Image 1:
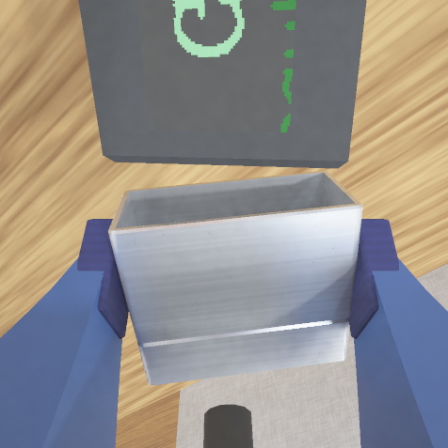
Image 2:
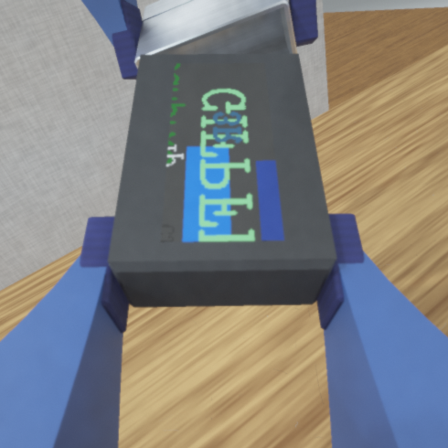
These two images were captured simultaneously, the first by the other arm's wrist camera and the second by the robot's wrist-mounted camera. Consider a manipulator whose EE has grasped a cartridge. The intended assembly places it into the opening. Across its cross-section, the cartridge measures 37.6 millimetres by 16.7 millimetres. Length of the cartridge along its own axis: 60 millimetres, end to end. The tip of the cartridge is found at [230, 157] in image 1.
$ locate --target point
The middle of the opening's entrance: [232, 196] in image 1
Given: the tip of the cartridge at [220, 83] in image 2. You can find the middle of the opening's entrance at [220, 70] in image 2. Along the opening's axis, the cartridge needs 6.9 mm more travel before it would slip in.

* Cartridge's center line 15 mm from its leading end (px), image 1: [229, 55]
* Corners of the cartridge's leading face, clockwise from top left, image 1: [115, 162], [150, 149], [336, 153], [338, 168]
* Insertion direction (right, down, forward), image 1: [0.06, 0.84, 0.53]
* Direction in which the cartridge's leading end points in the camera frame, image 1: [0.01, 0.90, 0.45]
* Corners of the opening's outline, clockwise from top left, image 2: [139, 62], [284, 6], [296, 76], [168, 120]
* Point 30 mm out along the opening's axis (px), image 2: [225, 137]
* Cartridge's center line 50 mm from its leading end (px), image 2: [222, 244]
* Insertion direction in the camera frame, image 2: [-0.05, -0.81, 0.58]
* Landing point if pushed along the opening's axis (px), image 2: [219, 69]
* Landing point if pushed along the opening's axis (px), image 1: [233, 196]
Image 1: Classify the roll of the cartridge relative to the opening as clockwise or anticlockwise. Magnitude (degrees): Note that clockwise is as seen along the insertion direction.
Clockwise, 18°
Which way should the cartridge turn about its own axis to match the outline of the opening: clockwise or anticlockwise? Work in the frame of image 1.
Anticlockwise
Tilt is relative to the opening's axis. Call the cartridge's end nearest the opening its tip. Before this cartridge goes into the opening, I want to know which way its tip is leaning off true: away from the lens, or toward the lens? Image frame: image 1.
Toward the lens
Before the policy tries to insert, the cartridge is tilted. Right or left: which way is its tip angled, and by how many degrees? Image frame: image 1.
Left, 3 degrees
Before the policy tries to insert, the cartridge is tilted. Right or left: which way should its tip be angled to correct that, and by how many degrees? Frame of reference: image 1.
Right, 3 degrees
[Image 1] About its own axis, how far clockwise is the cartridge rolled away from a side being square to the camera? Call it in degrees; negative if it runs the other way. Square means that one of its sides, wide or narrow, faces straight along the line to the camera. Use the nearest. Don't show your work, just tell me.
13
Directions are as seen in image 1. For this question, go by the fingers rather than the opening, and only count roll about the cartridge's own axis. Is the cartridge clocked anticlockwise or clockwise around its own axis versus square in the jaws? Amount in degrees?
0°
